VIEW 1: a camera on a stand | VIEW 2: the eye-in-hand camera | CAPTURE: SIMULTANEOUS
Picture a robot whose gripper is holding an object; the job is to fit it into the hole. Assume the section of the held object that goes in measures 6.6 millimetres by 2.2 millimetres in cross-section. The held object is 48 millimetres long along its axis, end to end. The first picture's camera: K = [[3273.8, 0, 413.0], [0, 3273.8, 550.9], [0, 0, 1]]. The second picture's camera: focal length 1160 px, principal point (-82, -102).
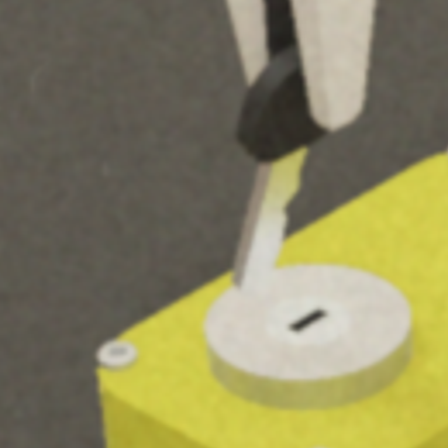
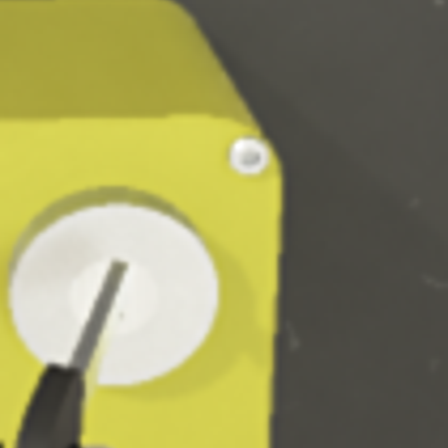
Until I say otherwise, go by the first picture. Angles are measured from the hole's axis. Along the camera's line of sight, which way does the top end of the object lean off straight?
Toward the camera
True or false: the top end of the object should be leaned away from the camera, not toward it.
True
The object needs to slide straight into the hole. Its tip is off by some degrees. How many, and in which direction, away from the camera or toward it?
16 degrees, away from the camera.
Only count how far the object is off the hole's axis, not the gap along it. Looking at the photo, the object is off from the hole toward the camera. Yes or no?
Yes
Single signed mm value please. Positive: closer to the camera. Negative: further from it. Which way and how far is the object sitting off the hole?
7.8
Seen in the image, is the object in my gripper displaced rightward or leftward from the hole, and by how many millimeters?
Leftward, 8.1 mm
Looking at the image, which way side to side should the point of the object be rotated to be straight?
Right
